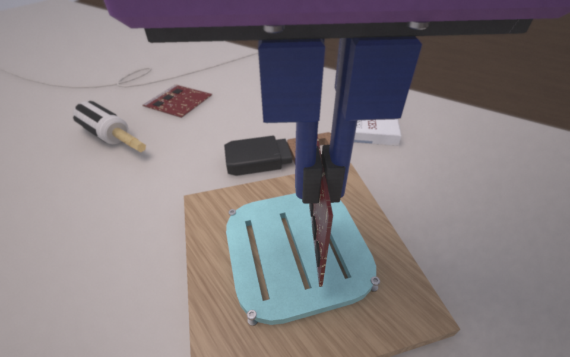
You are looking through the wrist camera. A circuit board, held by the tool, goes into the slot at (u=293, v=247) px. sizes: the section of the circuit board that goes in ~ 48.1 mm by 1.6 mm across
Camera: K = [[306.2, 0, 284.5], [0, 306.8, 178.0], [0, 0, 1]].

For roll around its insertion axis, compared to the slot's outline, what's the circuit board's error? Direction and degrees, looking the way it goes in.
Clockwise 13.1°
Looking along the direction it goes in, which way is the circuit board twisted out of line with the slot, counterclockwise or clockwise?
It's twisted 13.1° clockwise out of line.
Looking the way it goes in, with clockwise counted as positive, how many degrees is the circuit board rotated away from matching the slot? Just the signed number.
+13.1
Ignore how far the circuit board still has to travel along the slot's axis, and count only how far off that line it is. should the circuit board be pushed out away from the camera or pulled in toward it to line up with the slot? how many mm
pushed out away from the camera, 4.9 mm
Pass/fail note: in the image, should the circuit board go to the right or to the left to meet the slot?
To the left
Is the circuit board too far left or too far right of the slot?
right
